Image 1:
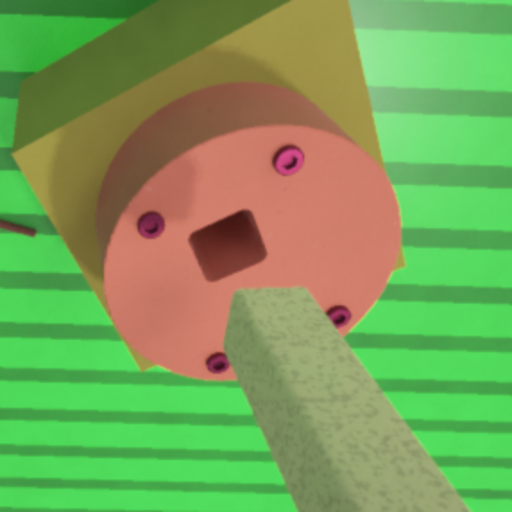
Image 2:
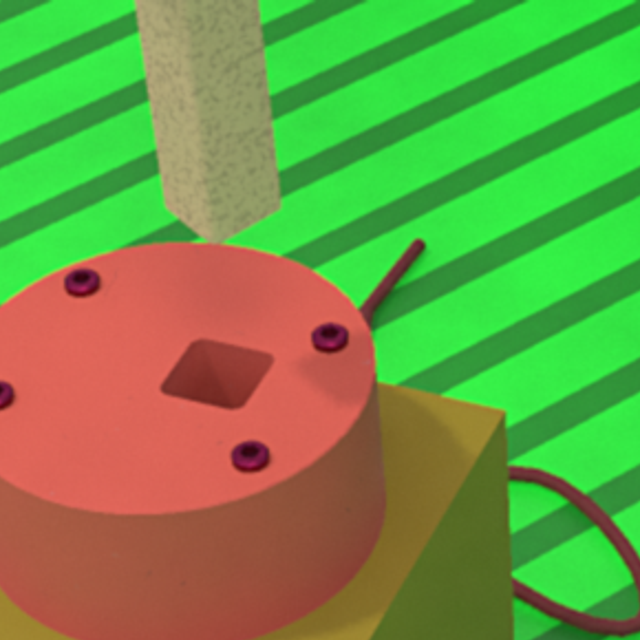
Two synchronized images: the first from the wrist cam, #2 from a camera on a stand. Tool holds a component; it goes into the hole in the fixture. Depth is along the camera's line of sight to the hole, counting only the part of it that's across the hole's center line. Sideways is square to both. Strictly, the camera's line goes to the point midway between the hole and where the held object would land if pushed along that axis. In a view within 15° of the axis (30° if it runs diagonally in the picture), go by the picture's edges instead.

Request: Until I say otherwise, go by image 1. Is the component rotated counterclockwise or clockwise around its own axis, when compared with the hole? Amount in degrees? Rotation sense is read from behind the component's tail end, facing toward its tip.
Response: Clockwise, 28°
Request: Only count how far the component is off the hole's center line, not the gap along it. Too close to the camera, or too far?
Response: Too close.
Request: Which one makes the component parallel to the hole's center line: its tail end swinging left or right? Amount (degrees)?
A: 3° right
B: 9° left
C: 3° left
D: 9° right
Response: C
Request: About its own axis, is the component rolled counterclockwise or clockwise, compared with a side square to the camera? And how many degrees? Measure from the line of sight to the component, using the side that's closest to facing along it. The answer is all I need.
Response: Clockwise, 34°
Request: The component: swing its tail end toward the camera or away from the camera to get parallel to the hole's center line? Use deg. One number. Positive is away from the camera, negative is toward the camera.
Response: +1
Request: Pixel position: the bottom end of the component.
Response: [264, 320]
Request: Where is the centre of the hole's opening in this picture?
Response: [228, 247]
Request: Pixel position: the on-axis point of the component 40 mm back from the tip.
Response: [348, 464]
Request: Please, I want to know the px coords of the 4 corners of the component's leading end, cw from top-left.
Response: [233, 288], [309, 286], [292, 349], [221, 351]
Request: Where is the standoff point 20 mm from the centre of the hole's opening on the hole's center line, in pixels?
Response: [247, 289]
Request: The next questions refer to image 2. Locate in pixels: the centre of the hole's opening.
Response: [217, 373]
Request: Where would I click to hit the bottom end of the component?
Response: [223, 205]
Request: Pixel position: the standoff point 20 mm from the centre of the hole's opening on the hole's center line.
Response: [206, 285]
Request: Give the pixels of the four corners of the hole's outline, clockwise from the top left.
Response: [195, 336], [279, 355], [240, 412], [155, 392]
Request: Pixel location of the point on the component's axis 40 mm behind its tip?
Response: [198, 12]
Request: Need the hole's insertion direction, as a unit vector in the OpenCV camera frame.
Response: [0.08, 0.71, 0.70]
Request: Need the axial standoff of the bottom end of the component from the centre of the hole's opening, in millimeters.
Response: 38.8 mm
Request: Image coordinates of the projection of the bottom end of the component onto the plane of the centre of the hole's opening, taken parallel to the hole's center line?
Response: [243, 381]
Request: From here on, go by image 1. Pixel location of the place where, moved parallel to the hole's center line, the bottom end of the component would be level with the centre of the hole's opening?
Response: [222, 229]
